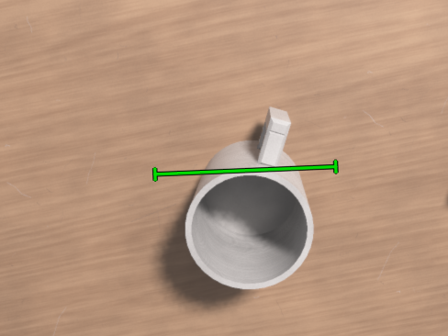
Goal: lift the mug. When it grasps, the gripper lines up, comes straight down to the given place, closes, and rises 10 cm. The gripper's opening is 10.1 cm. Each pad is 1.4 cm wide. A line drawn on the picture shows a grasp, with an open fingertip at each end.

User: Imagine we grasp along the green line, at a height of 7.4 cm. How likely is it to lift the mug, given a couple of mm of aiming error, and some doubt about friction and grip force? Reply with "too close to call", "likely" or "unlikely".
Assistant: unlikely
